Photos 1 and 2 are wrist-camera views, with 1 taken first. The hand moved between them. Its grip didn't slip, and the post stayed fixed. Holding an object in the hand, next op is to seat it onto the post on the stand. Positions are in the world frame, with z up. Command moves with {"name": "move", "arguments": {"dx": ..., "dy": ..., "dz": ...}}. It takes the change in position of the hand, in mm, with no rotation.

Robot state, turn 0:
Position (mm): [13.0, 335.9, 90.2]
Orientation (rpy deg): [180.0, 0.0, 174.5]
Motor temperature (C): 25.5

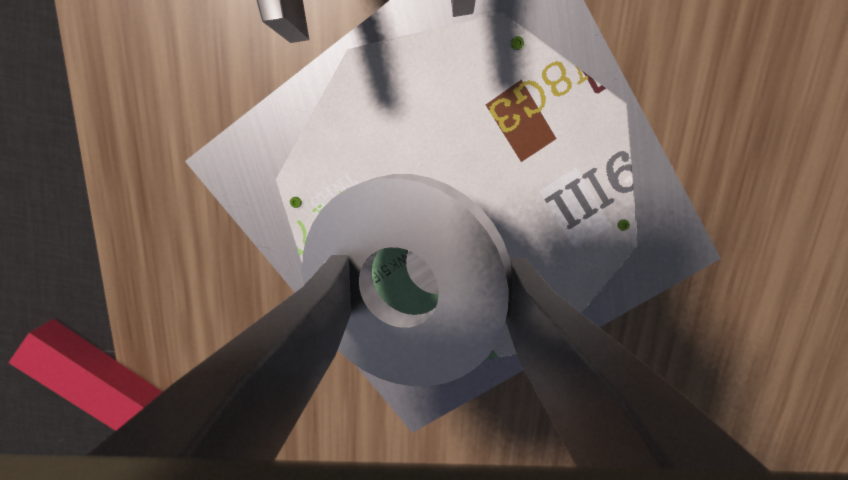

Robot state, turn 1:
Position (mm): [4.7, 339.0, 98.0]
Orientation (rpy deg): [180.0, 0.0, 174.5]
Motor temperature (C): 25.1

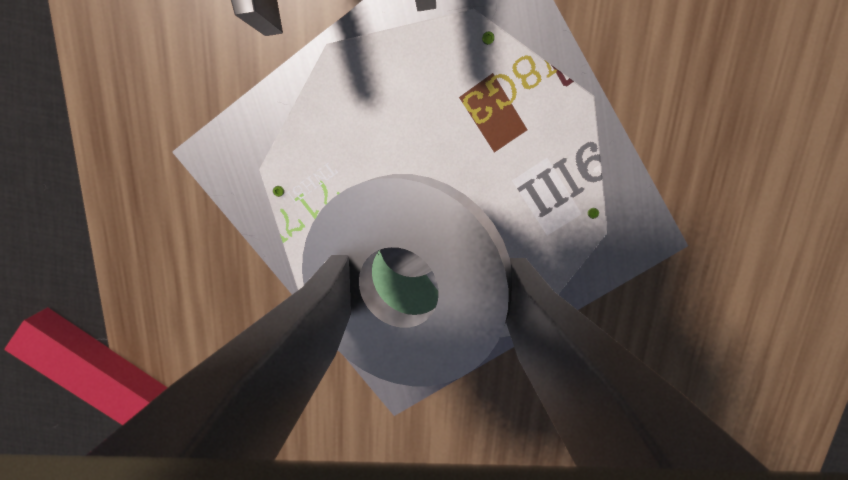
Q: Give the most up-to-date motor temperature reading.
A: 25.1 C
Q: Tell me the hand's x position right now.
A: 4.7
